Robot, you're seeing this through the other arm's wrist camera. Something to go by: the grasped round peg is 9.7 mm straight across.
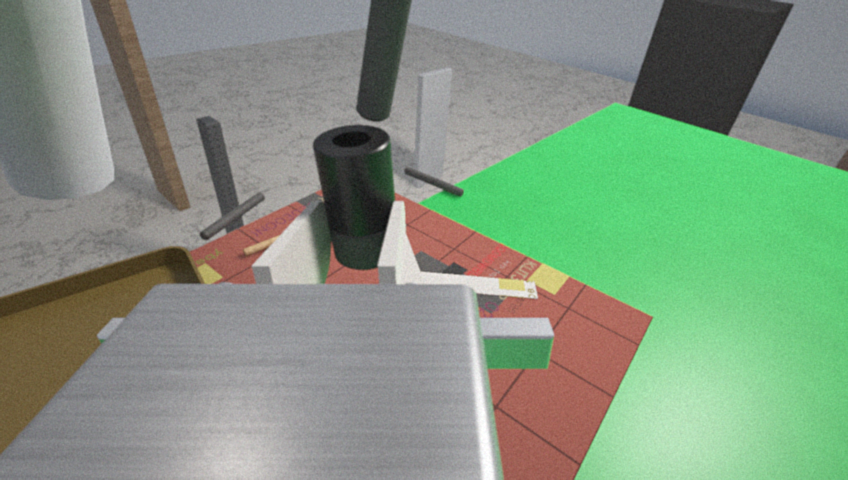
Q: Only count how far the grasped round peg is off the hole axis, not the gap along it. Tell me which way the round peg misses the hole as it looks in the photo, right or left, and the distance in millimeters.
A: Right, 6.5 millimeters

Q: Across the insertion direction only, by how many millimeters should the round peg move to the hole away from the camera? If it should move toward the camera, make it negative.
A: -9.4 mm

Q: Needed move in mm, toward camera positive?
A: 9.4 mm

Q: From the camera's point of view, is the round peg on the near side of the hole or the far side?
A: The far side.

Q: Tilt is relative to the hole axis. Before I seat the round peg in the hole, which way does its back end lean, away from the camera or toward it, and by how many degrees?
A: Toward the camera, by 4 degrees.

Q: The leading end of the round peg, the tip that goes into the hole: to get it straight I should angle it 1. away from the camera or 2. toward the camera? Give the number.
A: 2

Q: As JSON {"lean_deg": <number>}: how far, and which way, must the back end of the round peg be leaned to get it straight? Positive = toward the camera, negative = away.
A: {"lean_deg": -4}

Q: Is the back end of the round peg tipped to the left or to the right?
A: right

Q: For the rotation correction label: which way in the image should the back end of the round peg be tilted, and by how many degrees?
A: Left, 14°

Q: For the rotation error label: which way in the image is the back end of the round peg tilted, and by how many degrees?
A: Right, 14°
